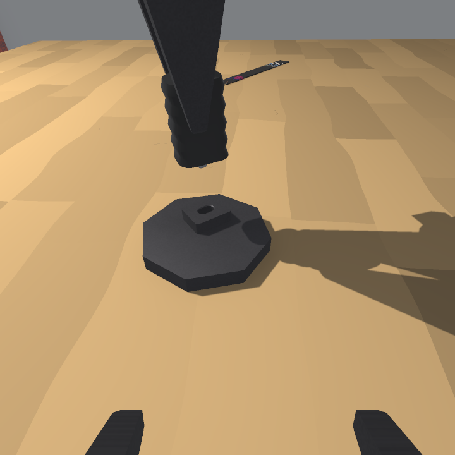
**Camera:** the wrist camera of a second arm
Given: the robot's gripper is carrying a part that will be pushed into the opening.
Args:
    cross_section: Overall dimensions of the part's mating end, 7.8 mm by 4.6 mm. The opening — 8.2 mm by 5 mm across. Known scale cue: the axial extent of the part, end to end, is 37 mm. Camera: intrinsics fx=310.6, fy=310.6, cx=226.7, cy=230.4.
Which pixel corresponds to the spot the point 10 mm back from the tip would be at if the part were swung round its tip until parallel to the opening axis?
(200, 145)
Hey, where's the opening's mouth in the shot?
(205, 209)
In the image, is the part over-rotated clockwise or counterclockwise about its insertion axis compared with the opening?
clockwise
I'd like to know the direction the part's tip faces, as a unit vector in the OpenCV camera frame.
[0.06, 0.74, 0.67]
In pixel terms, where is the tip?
(202, 166)
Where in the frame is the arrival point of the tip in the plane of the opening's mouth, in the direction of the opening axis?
(205, 209)
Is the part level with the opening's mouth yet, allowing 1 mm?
no
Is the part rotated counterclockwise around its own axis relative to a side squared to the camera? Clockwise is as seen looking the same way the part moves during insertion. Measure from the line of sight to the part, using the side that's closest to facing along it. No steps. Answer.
yes
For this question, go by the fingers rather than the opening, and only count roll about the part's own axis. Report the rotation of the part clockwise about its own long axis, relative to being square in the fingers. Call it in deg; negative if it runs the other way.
-5
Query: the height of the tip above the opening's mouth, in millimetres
23.1
